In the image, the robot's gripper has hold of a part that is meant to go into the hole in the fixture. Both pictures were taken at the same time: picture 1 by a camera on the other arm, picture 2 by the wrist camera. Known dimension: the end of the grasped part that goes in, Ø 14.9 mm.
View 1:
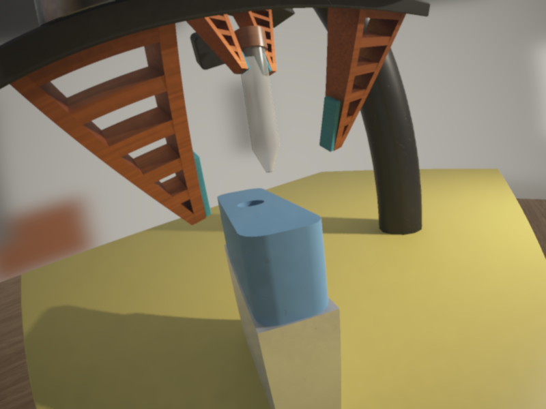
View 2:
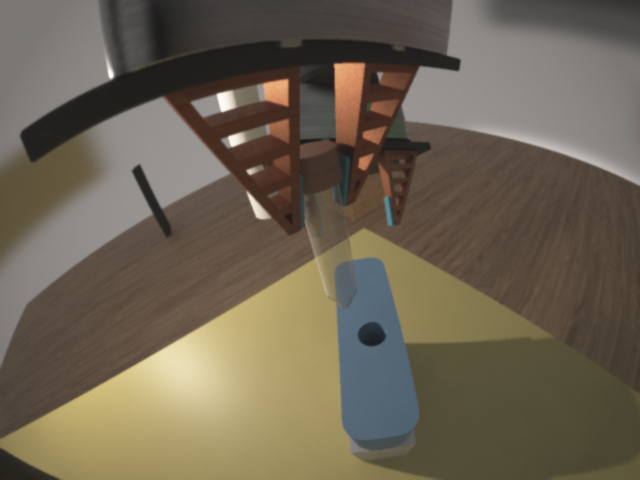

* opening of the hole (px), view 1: (250, 203)
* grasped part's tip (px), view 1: (269, 172)
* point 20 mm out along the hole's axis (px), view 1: (245, 168)
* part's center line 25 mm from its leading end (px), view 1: (262, 126)
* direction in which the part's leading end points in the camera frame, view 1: [0.15, 0.97, 0.20]
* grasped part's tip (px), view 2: (345, 306)
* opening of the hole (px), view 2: (372, 333)
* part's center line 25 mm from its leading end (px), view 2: (337, 271)
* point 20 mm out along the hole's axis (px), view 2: (369, 311)
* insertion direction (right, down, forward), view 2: [0.21, 0.79, 0.57]
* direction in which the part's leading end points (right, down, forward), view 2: [0.21, 0.79, 0.58]
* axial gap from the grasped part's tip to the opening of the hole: 16.6 mm
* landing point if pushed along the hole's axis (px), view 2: (349, 324)
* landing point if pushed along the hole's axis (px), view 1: (273, 201)

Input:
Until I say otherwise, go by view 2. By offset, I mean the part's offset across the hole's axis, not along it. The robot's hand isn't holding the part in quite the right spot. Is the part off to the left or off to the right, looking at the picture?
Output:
It's off to the left.

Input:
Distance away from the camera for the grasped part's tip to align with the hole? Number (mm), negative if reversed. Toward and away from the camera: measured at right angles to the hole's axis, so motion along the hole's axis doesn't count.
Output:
-8.8

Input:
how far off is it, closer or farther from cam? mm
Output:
farther, 8.8 mm

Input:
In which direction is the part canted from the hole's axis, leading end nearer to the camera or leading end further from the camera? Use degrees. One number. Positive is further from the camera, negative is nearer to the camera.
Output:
0

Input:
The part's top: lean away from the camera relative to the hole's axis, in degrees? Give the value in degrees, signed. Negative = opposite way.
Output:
0
